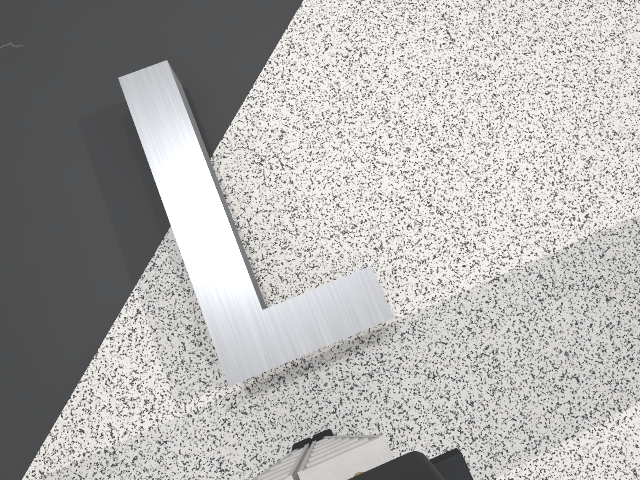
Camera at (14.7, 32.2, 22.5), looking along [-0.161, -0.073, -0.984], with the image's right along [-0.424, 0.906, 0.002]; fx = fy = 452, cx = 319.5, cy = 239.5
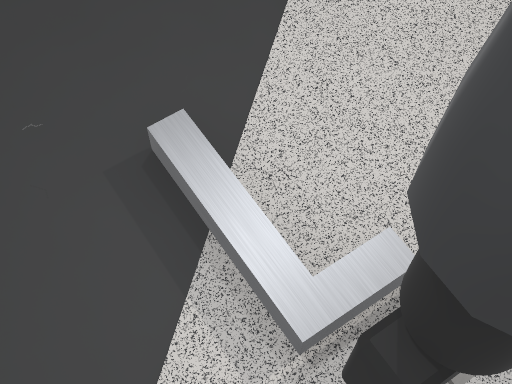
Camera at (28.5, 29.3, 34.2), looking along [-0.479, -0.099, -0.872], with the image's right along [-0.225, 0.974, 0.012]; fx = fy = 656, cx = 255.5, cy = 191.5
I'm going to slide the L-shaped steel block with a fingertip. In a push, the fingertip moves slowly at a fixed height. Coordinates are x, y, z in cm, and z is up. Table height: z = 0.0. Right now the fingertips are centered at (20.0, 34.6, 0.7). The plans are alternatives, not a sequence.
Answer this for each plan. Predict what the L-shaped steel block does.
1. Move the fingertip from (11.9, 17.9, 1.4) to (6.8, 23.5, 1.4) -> It slides, and turns clockwise by about 30° (seen from above).
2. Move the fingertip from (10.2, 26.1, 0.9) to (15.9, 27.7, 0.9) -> It slides along with almost no turn.
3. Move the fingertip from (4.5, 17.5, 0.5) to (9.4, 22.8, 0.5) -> It slides along with almost no turn.
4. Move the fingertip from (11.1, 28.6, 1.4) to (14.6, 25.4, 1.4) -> It slides along with almost no turn.
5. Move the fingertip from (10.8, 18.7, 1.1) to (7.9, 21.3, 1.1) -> It slides, and turns clockwise by about 15° (seen from above).
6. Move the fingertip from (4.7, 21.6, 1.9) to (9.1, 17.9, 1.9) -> It slides, and turns counterclockwise by about 20° (seen from above).
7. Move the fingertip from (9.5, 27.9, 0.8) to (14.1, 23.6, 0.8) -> It slides, and turns counterclockwise by about 20° (seen from above).
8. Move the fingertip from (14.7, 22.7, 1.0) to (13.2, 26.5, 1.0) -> It slides along with almost no turn.
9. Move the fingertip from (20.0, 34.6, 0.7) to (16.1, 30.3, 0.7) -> It slides along with almost no turn.
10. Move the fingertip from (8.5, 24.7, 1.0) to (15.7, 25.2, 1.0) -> It slides, and turns counterclockwise by about 40° (seen from above).
